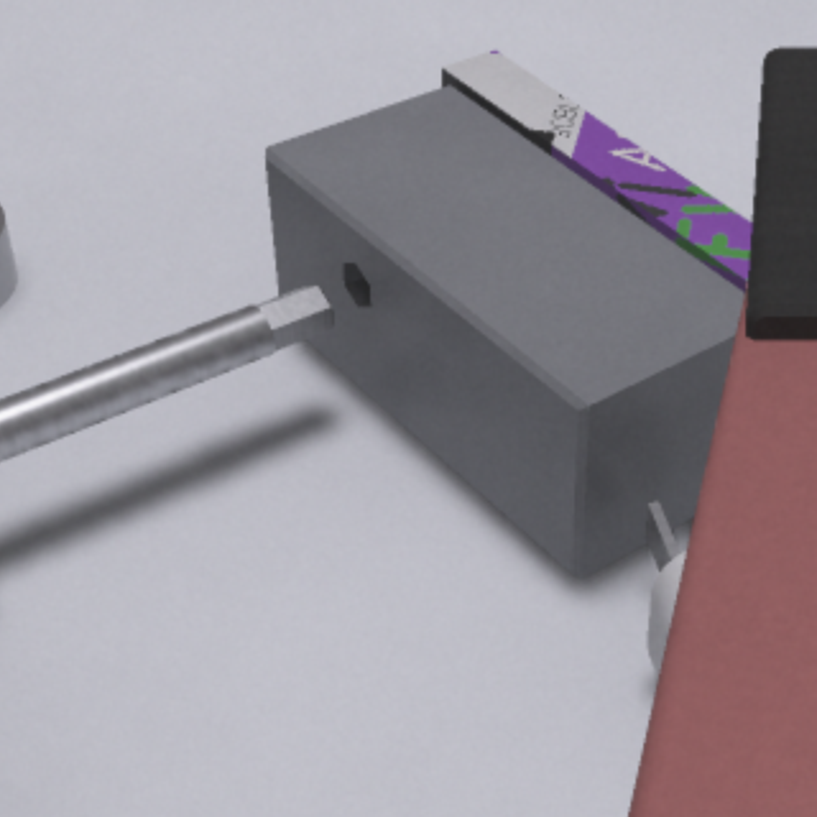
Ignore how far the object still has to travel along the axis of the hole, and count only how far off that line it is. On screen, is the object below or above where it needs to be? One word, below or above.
below
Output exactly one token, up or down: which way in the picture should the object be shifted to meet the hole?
up
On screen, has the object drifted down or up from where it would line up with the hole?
Down
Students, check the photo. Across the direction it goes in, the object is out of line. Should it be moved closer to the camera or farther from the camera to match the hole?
Closer
